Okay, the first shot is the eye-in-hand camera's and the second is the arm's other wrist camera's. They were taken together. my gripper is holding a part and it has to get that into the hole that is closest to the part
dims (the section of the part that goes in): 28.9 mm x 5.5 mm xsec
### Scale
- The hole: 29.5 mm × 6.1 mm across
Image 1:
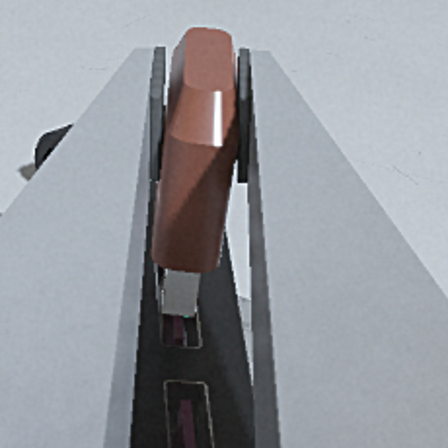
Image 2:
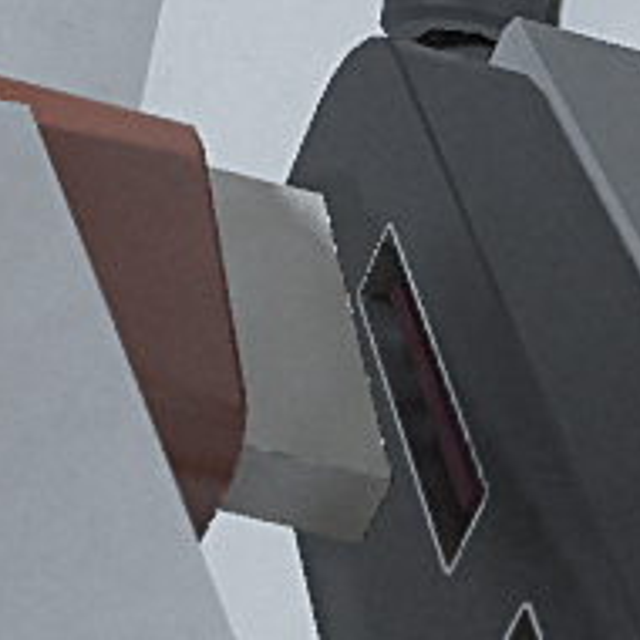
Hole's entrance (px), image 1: [176, 293]
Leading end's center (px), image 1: [179, 266]
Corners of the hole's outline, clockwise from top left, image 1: [155, 246], [188, 248], [200, 347], [162, 344]
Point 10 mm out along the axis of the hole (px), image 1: [183, 245]
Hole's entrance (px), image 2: [416, 383]
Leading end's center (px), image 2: [342, 356]
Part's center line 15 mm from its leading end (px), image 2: [126, 303]
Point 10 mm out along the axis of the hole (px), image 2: [273, 346]
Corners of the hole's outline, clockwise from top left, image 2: [389, 225], [487, 493], [448, 572], [359, 294]
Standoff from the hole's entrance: 5.0 mm
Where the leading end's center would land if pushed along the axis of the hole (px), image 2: [414, 374]
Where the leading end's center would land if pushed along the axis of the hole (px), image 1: [176, 290]
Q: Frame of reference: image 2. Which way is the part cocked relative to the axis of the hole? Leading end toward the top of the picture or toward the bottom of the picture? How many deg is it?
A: Up, 0.6°
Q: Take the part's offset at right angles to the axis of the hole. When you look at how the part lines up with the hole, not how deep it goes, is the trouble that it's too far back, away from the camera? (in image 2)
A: Yes
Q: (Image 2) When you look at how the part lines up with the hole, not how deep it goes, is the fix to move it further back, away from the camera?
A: No
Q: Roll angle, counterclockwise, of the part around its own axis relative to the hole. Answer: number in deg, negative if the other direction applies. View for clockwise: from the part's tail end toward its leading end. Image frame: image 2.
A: -4.8
